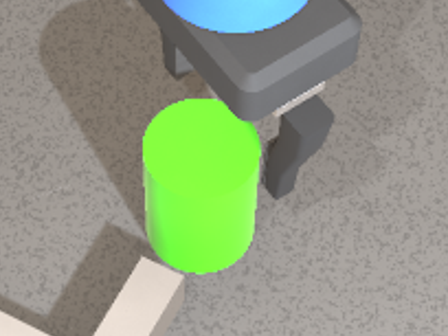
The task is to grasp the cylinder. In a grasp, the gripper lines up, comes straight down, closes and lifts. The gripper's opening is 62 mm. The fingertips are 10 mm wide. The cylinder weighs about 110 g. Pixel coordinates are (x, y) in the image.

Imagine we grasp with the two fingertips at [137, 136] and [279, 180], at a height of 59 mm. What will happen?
It's held firmly, and lifts cleanly.
